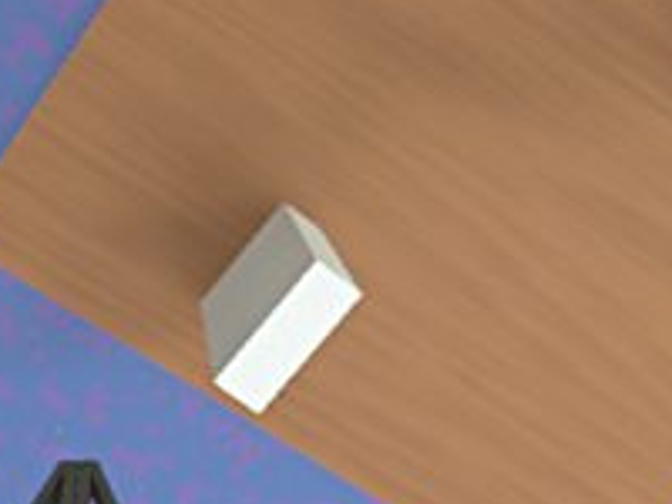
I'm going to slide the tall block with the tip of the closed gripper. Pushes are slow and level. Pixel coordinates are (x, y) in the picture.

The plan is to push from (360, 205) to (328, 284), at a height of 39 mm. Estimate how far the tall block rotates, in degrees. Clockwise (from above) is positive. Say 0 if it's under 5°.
9
